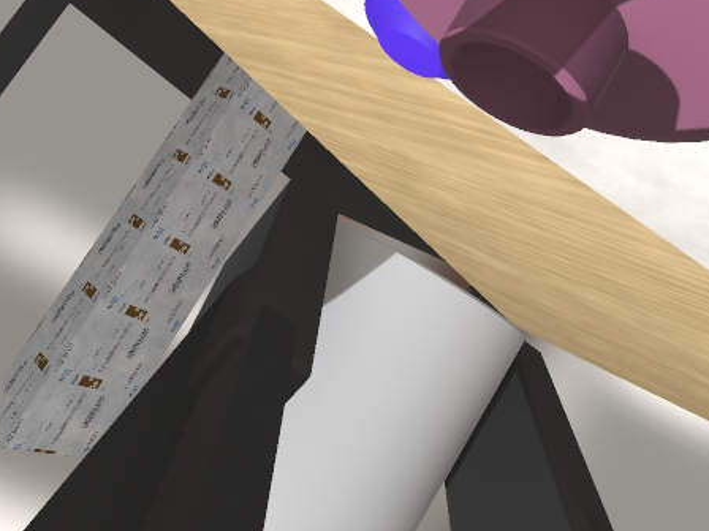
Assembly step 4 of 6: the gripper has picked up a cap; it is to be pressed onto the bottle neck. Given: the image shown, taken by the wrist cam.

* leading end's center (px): (426, 279)
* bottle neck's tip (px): (509, 89)
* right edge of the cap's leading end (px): (522, 337)
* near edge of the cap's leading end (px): (434, 271)
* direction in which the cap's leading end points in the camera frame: [0.52, -0.85, 0.12]
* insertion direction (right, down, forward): [0.50, -0.85, 0.15]
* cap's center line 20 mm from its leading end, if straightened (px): (346, 419)

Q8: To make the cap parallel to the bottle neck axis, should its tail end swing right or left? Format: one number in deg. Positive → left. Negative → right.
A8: -1

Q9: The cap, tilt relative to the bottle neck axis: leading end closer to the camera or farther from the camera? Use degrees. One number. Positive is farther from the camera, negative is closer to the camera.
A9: -2

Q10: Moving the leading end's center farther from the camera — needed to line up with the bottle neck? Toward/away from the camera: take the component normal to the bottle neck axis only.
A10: yes

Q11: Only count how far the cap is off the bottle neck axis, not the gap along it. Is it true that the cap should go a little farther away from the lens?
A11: Yes
